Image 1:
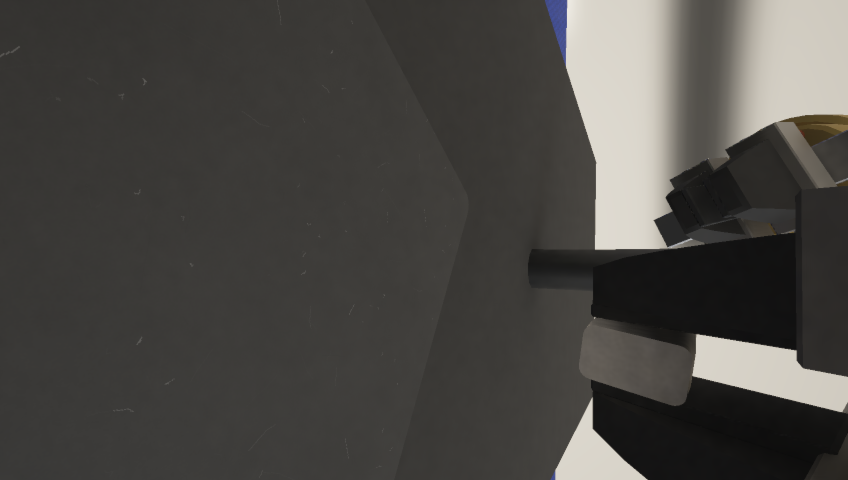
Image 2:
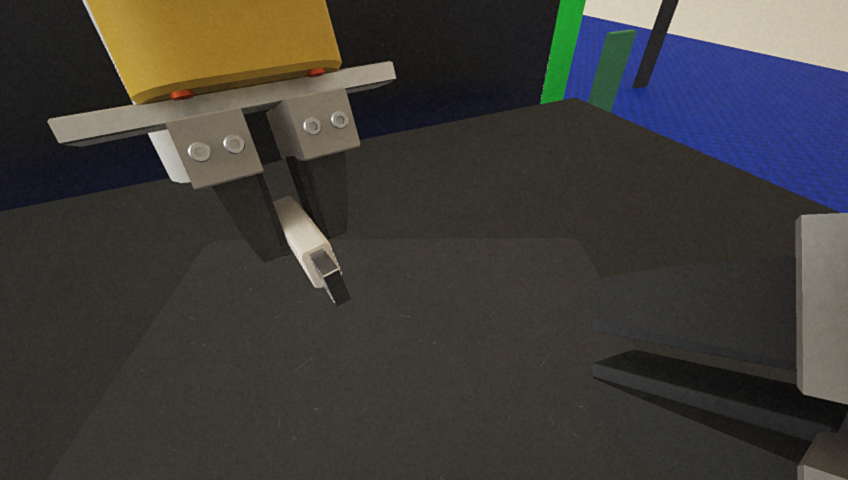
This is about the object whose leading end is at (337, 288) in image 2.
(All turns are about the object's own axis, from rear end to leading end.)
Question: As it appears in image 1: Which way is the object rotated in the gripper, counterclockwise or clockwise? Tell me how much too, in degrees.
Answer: 7° clockwise
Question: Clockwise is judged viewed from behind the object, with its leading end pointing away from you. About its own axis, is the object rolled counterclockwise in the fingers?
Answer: no
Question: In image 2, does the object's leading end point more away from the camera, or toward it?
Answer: toward
